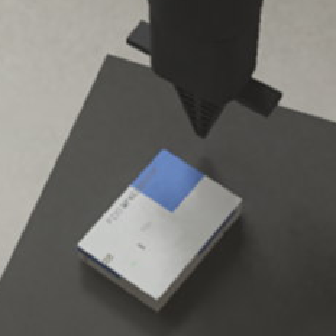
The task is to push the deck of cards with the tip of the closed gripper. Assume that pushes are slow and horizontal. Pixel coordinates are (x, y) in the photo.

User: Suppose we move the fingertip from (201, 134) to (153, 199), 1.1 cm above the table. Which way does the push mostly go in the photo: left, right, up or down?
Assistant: down

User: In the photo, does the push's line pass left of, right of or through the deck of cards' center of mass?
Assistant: Left of it

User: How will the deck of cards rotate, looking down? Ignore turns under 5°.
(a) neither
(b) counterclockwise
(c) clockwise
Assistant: b
